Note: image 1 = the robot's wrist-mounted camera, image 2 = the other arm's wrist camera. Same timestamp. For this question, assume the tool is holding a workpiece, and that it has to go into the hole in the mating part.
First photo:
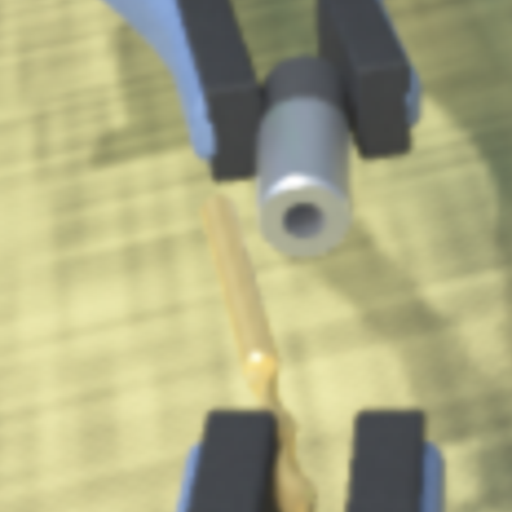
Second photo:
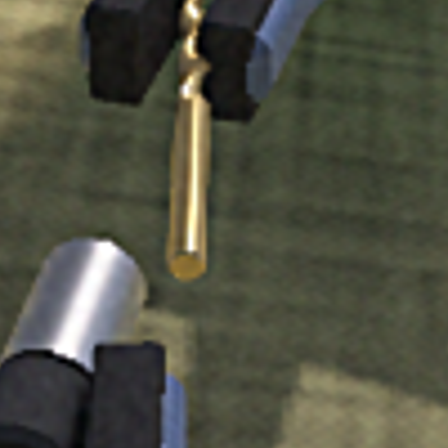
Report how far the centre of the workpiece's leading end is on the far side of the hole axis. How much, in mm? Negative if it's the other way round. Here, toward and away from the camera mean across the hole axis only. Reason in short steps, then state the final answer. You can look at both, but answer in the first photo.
The first photo: leading end at x=217, y=207, hole at x=303, y=220
The second photo: leading end at x=186, y=267, hole at x=94, y=280
Let g be the gap along the axis, d the offset away from the first photo's camera, and s the offset to the right in the first photo
s ≈ -8.0 mm
In the first photo it looks -1.2 mm out along the axis: 0.57 g + 0.82 d + 0.03 s = -1.2
In the second photo it looks 3.8 mm out along the axis: 0.65 g - 0.69 d - 0.32 s = 3.8
Solving: g = 0.4 mm, d = -1.4 mm
Answer: -1.4

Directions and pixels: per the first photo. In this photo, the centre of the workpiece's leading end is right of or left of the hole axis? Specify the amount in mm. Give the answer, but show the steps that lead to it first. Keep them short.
Leading end at x=217, y=207, hole at x=303, y=220
Gap along the axis ≈ 0.4 mm
Pushed straight in, it lands at x=217, y=205
Its miss has a component of 86.8 px left
Scale that way ≈ 10.83 px/mm
Offset = 86.8 / 10.83 = 8.0 mm
Answer: 8.0 mm left

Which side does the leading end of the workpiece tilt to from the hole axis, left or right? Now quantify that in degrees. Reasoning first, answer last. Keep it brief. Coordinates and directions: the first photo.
Leading end at x=217, y=207
30 mm back along its center line: x=274, y=413
If it were straight, that would be at x=202, y=420
The difference has a component of 72.0 px right
At about 12.66 px/mm, that's 72.0 / 12.66 = 5.7 mm
Its tail end leans asin(5.7 / 30) = 11° that way, so its leading end points left
Answer: 11° left
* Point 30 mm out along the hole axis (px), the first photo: x=303, y=433
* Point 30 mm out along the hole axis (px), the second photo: x=172, y=90
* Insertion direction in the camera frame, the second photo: [-0.18, 0.49, -0.85]
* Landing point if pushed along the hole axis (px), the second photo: x=185, y=270

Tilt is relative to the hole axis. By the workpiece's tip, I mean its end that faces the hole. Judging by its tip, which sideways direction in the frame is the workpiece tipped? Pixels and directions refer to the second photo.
Right
